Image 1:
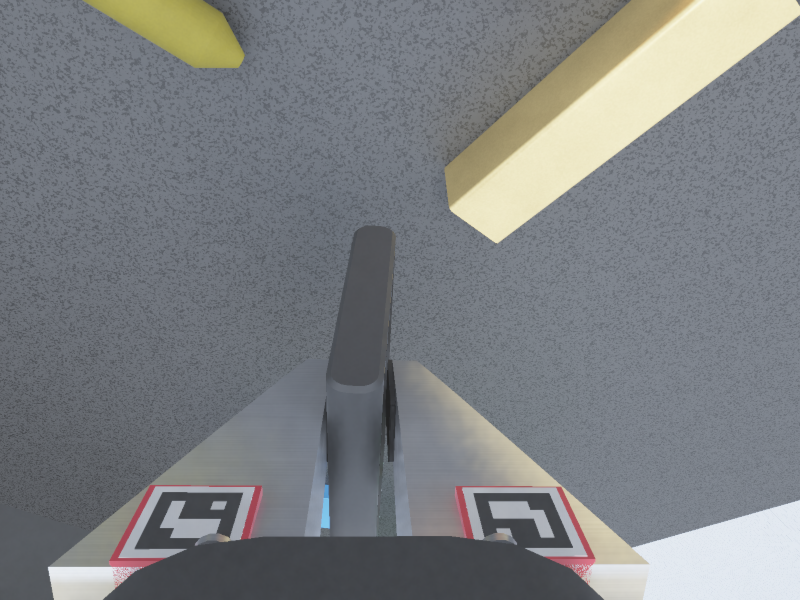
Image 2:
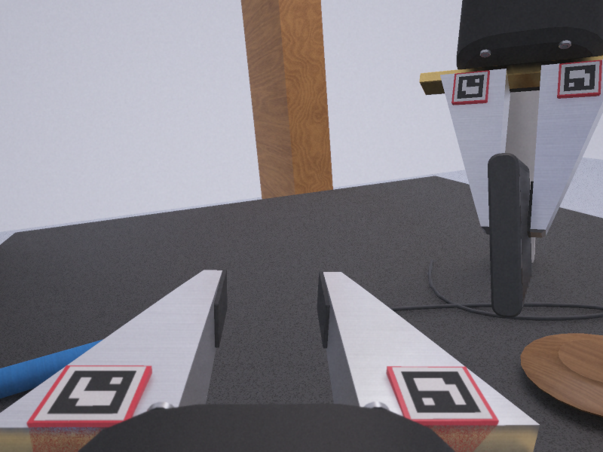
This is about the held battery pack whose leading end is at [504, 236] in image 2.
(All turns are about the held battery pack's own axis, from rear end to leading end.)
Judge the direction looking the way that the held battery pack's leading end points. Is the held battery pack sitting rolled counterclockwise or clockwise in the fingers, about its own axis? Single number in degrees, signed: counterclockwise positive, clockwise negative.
-4
